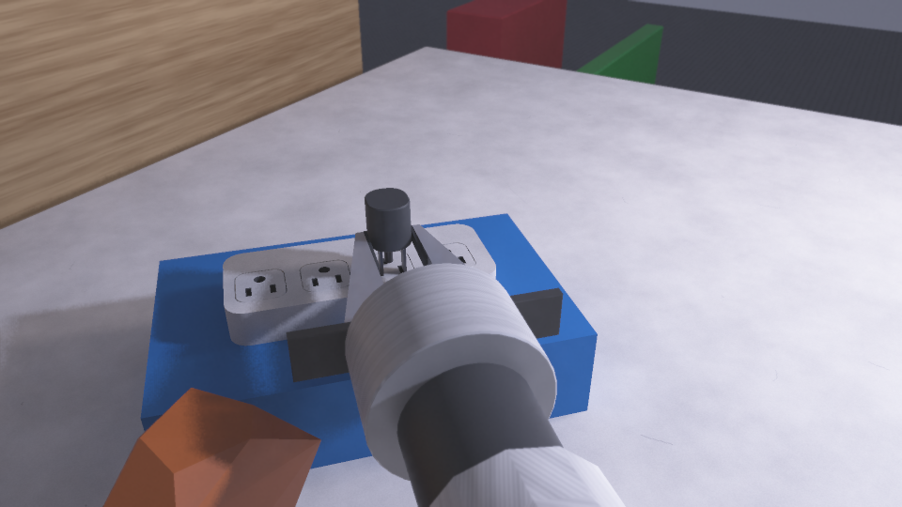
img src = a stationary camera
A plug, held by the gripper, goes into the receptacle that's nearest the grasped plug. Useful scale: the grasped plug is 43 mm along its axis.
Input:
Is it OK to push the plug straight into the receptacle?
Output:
No. Shift the plug 1.4 mm left and 3.0 mm away from the camera. Then push it straight in.

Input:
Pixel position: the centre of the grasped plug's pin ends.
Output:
[391, 266]

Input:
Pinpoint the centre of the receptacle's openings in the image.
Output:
[388, 266]

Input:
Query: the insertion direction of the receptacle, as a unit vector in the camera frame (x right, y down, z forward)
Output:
[0.00, 0.85, 0.52]

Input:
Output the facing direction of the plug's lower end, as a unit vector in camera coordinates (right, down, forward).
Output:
[0.01, 0.85, 0.52]

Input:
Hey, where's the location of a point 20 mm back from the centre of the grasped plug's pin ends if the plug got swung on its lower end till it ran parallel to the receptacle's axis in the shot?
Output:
[389, 235]

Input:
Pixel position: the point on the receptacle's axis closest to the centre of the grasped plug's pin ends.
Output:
[388, 264]

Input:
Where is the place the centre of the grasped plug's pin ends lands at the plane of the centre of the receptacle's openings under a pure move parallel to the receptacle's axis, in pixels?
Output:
[391, 268]

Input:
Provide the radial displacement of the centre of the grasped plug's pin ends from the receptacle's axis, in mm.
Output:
3.3
